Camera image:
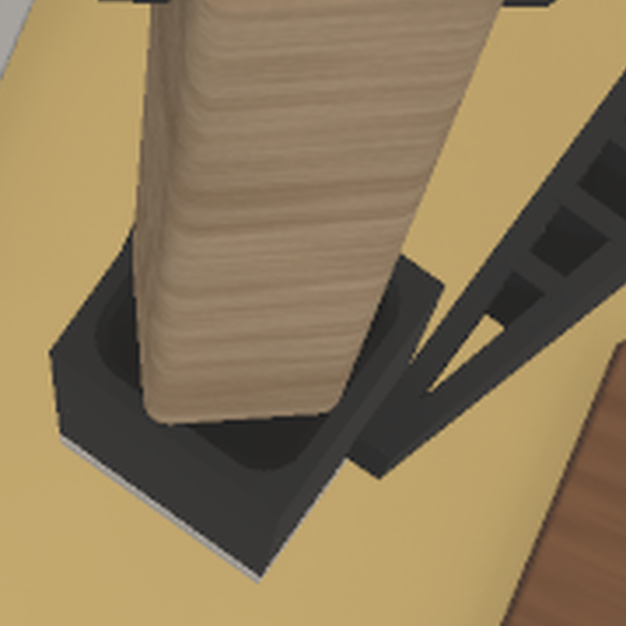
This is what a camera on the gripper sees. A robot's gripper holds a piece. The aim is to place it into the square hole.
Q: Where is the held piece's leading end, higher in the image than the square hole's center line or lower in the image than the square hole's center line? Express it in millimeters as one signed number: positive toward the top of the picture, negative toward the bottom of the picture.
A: -0.6

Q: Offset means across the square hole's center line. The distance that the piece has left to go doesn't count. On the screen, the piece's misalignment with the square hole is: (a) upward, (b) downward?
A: (b) downward

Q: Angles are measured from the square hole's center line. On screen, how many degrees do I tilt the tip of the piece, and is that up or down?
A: 2°, up

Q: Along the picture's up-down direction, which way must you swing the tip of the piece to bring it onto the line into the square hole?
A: Upward

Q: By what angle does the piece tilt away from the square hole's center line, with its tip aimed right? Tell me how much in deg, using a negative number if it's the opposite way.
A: -1
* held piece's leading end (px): [237, 320]
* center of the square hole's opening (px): [247, 318]
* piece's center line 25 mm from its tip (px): [256, 235]
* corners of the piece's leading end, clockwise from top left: [130, 228], [328, 214], [344, 411], [145, 426]
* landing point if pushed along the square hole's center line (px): [236, 324]
